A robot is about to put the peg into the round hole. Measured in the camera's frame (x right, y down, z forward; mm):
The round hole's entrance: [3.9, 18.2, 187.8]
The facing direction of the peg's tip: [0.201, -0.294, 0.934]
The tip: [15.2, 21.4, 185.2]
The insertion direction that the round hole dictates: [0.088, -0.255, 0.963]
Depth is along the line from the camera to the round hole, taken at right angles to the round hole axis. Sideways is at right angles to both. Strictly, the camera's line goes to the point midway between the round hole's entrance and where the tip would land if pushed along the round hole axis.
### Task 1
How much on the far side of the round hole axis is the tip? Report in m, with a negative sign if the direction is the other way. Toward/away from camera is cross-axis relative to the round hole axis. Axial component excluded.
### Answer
0.0015

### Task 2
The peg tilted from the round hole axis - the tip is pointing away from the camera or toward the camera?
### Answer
toward

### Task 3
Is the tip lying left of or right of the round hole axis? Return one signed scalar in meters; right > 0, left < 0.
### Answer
0.0117

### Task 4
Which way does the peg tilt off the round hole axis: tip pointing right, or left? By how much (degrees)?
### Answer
right, 6°
